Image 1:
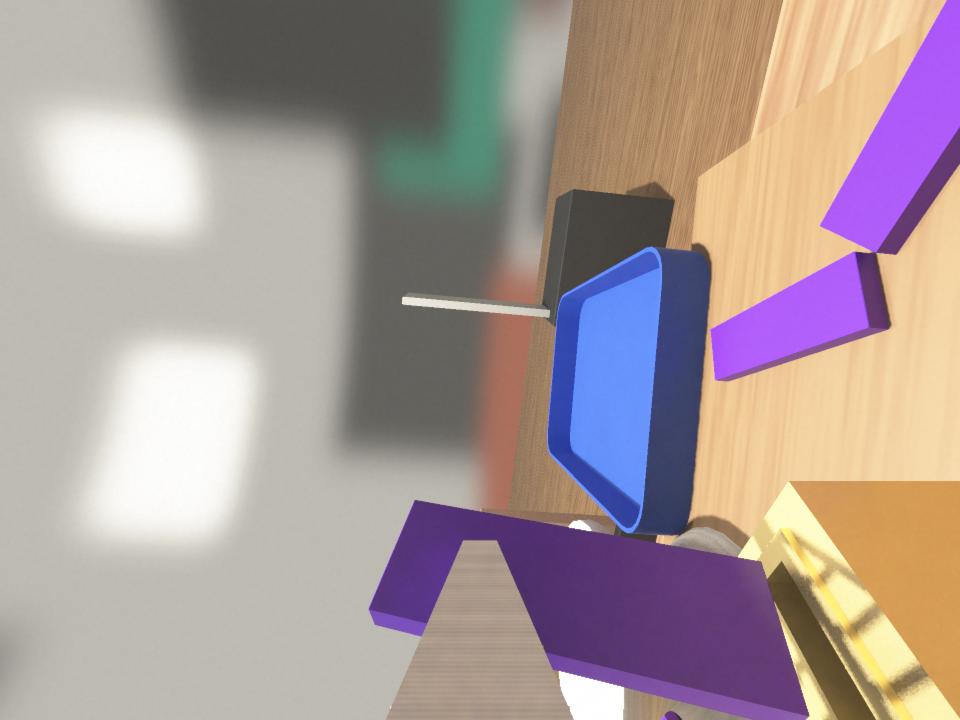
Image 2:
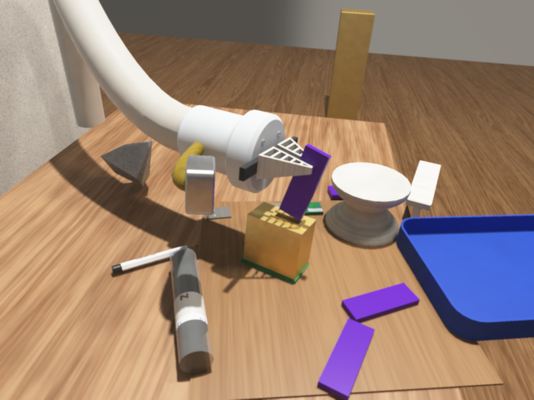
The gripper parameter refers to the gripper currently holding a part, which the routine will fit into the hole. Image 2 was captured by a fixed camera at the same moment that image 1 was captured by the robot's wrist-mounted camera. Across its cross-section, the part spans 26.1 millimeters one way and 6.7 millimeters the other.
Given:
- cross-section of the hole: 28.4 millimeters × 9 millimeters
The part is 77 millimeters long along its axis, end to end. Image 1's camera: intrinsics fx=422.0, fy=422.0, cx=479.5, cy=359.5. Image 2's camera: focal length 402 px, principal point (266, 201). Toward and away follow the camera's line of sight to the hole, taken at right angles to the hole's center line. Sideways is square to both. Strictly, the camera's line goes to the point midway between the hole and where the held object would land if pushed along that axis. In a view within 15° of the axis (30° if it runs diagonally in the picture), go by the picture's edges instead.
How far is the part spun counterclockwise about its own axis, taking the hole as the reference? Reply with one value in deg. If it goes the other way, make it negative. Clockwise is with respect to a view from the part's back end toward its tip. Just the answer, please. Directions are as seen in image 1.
+1
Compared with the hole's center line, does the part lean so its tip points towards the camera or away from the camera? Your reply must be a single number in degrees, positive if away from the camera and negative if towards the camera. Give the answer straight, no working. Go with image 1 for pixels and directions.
-7
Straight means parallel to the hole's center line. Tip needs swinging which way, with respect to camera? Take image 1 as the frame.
Away from the camera.
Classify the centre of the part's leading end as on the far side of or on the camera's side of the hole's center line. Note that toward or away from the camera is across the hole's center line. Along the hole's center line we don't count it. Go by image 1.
Far side
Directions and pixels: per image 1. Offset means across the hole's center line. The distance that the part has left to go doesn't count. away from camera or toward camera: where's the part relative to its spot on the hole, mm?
away from camera, 1 mm
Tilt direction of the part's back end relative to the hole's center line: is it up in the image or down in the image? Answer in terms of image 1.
Up
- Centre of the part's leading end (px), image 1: (776, 636)
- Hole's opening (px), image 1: (816, 648)
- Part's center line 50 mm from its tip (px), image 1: (512, 581)
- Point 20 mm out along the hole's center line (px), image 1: (707, 648)
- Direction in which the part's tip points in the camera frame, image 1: [0.97, 0.10, -0.21]
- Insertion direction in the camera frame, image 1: [1.00, 0.00, 0.00]
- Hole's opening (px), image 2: (288, 218)
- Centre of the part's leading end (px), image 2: (290, 213)
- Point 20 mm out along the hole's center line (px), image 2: (290, 201)
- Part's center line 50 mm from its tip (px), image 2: (308, 174)
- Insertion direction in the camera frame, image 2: [-0.10, 0.88, 0.46]
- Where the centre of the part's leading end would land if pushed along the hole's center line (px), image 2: (289, 218)
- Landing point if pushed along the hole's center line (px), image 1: (808, 636)
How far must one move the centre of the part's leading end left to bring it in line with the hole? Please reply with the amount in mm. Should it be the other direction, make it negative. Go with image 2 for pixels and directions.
+2
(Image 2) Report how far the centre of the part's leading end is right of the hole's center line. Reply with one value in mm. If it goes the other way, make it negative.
+2
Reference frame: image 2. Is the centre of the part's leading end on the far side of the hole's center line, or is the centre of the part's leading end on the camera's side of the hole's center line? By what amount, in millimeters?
Camera's side, 1 mm
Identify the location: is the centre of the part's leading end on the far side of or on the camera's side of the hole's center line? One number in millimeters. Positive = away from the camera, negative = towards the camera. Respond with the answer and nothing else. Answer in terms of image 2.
-1
